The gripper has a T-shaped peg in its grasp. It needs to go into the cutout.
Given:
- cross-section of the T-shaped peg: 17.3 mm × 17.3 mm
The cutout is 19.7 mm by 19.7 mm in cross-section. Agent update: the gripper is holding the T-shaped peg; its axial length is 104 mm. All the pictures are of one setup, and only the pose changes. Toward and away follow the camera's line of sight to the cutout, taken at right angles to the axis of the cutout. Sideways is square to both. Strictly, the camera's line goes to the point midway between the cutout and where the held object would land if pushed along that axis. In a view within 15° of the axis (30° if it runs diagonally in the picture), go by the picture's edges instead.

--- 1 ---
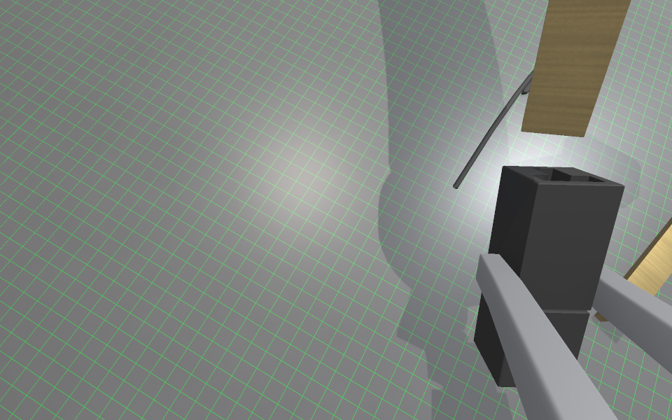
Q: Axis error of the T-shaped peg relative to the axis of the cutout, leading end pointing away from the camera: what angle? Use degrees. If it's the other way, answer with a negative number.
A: 23
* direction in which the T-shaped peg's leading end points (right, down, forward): [0.12, 0.76, 0.64]

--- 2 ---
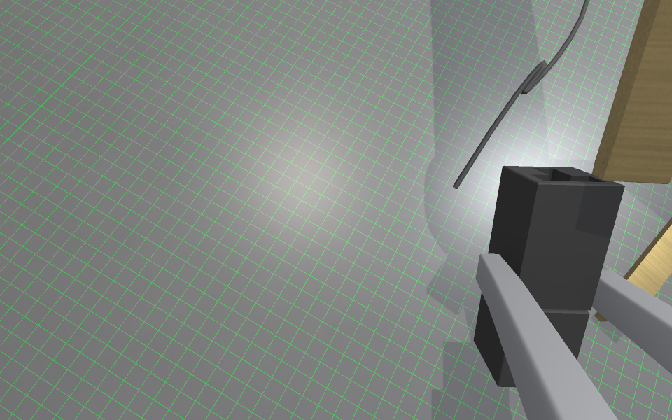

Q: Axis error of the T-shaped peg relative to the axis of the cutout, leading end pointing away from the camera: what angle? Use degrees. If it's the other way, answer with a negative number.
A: 4

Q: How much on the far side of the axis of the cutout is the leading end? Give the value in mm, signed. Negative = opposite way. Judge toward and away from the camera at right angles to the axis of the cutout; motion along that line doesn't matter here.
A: -6.1
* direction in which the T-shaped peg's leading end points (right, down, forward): [-0.03, 0.92, 0.39]
